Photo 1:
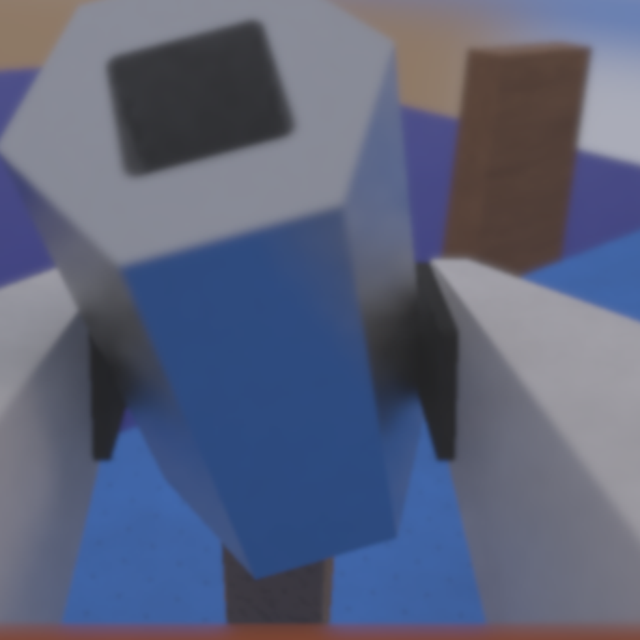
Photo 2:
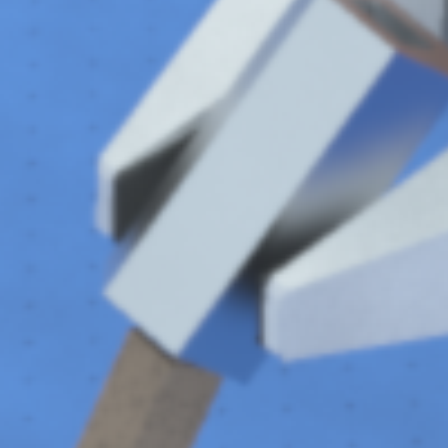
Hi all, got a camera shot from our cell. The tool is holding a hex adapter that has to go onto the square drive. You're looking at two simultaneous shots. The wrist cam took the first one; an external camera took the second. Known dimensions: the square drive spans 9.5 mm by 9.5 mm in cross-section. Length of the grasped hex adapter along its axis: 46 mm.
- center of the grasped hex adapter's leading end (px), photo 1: (297, 443)
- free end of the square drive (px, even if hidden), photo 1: (282, 470)
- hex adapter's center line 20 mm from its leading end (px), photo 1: (262, 324)
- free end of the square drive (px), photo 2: (178, 349)
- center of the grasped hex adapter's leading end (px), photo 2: (174, 325)
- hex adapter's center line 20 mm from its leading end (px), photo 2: (269, 193)
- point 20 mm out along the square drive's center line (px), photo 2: (244, 202)
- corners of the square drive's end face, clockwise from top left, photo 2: (127, 326), (186, 333), (229, 371), (170, 364)
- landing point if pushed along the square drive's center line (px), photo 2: (165, 344)
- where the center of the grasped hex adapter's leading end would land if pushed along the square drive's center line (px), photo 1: (296, 460)
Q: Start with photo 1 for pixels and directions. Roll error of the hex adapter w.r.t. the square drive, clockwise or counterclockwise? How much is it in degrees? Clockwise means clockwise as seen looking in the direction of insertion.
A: 23° counterclockwise
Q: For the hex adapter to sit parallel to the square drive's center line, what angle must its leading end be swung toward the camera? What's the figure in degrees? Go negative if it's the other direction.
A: 8
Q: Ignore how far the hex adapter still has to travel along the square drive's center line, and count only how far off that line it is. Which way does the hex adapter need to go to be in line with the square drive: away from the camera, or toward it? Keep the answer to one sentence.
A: It needs to go toward the camera.
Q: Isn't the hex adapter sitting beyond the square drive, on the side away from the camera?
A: Yes
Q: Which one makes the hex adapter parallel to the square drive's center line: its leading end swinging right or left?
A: left
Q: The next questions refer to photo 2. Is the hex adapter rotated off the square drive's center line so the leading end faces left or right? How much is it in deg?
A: 11° left
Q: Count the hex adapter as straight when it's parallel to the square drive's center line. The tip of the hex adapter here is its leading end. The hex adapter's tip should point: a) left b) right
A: b
